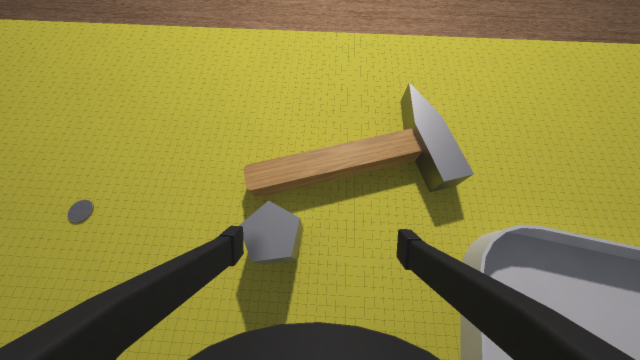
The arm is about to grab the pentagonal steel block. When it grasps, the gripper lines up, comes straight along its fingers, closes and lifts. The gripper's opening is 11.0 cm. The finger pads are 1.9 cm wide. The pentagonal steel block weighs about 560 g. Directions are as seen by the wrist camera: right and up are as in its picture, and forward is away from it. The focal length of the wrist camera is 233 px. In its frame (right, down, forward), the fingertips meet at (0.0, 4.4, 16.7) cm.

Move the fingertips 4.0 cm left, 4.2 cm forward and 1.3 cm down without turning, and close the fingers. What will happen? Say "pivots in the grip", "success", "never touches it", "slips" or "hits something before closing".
success

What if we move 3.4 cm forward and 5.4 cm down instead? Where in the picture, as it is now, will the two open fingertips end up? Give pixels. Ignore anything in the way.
(256, 292) and (383, 295)

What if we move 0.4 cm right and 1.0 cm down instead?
(249, 254) and (402, 257)

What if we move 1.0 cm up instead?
(243, 227) and (397, 230)

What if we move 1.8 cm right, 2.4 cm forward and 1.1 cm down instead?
(275, 246) and (409, 249)
